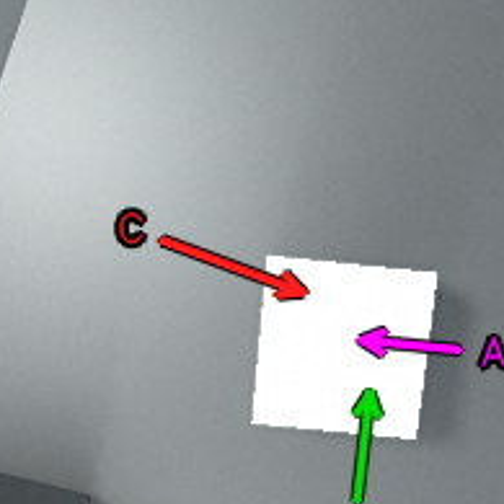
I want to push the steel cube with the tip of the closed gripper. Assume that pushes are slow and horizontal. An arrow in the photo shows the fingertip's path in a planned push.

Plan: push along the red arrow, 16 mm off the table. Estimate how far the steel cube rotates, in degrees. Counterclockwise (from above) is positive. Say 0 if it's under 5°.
-13
